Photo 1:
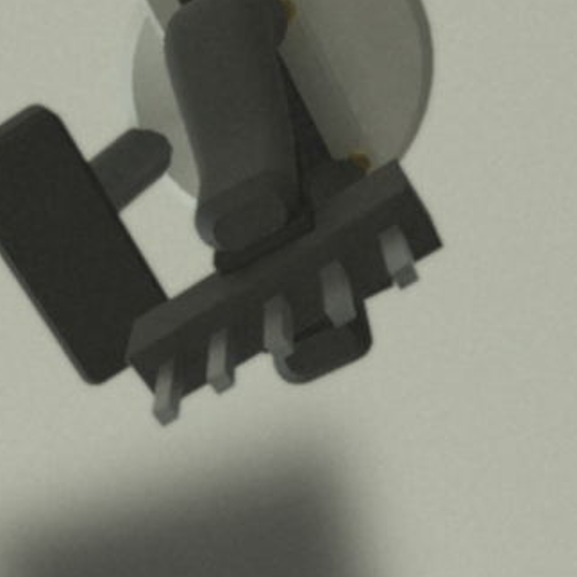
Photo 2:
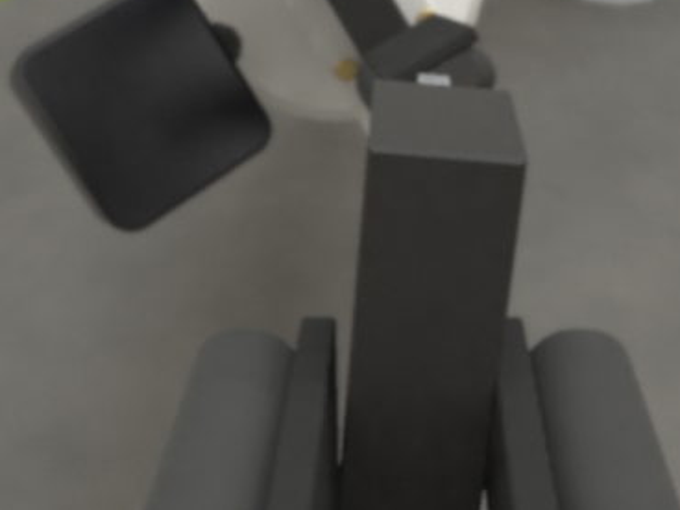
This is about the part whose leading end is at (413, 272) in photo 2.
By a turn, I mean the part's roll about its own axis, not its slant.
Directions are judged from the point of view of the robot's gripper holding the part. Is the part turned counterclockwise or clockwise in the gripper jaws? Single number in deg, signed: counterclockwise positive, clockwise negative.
-5

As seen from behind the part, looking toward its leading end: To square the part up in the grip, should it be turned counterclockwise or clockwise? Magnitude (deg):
5° counterclockwise

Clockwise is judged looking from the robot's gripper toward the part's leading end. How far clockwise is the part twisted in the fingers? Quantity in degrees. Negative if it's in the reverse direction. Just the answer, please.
5

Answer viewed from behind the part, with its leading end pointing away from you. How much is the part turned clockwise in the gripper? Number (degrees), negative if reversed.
5
